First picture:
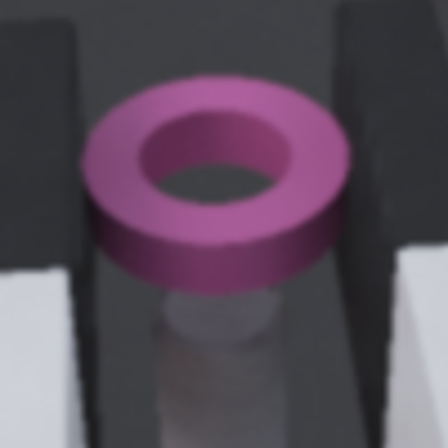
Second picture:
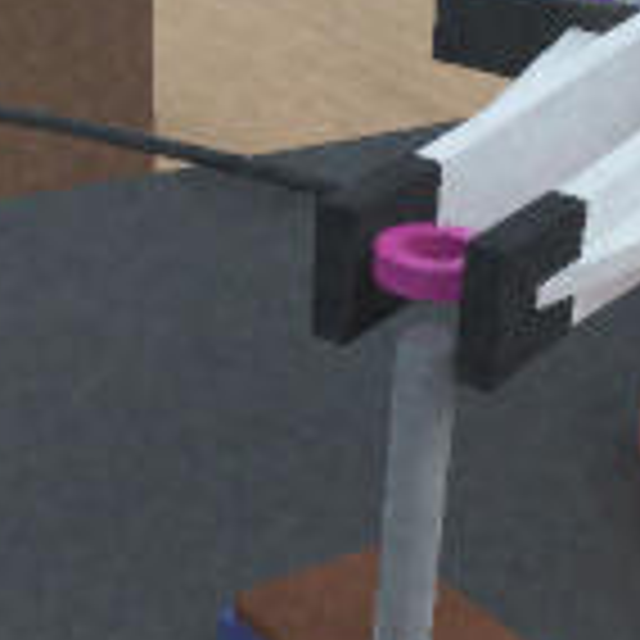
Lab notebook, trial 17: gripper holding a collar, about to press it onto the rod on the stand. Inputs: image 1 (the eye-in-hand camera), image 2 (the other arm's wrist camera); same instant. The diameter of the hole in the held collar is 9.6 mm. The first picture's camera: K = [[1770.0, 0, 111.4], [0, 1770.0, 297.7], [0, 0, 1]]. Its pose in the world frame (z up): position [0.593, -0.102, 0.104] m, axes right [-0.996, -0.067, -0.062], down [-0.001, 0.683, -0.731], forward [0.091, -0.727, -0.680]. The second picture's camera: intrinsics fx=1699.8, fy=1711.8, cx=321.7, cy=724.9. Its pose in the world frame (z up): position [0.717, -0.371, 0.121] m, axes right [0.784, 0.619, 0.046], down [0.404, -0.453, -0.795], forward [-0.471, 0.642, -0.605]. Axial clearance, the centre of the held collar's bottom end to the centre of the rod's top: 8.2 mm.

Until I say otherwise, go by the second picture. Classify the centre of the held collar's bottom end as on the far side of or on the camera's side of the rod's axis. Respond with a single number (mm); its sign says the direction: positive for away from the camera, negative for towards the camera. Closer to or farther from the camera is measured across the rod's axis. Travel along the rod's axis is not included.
0.0
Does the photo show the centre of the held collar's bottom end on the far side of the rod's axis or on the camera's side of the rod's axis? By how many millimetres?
0.0 mm
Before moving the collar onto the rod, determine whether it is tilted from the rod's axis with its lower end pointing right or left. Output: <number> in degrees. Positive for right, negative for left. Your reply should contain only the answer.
0
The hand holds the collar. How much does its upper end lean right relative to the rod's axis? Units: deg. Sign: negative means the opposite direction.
0
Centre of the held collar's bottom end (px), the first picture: [216, 210]
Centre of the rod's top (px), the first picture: [219, 304]
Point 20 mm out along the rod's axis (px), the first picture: [212, 57]
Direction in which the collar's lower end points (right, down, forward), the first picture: [0.06, 0.73, 0.68]
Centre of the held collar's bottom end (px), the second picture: [434, 278]
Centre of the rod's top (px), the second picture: [429, 335]
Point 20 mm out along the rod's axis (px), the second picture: [442, 191]
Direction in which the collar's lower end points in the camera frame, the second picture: [-0.05, 0.79, 0.61]
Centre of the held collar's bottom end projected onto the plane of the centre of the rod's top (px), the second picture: [429, 335]
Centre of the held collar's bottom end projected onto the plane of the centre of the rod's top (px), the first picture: [219, 304]
